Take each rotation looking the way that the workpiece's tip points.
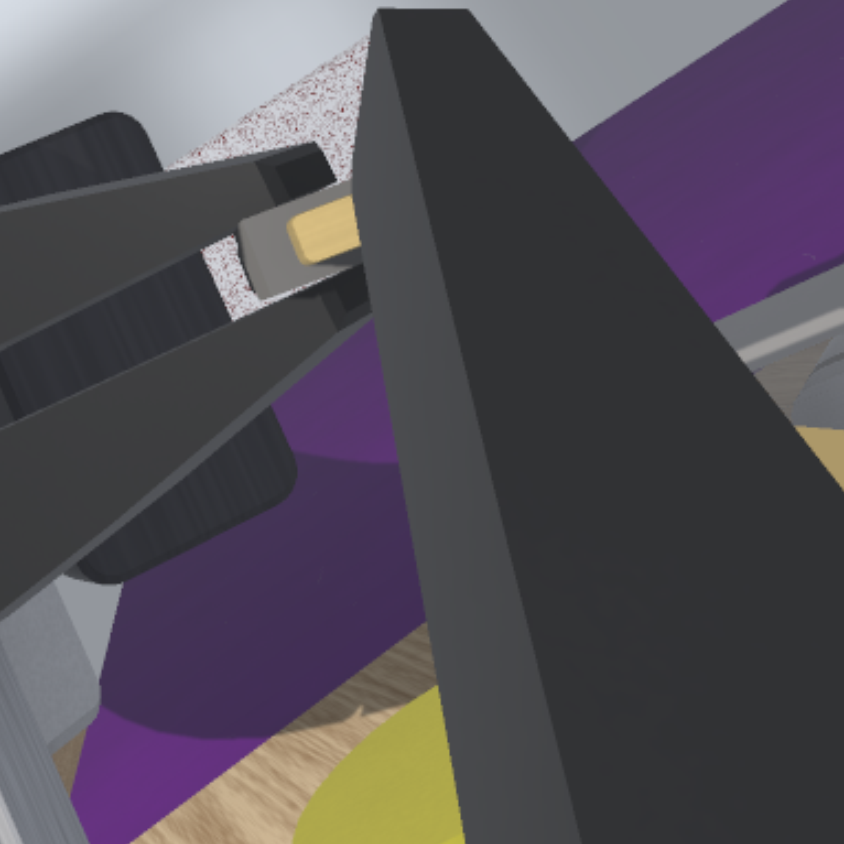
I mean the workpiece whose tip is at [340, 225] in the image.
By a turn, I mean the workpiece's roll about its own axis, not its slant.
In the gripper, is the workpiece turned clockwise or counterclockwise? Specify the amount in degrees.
Counterclockwise, 4°
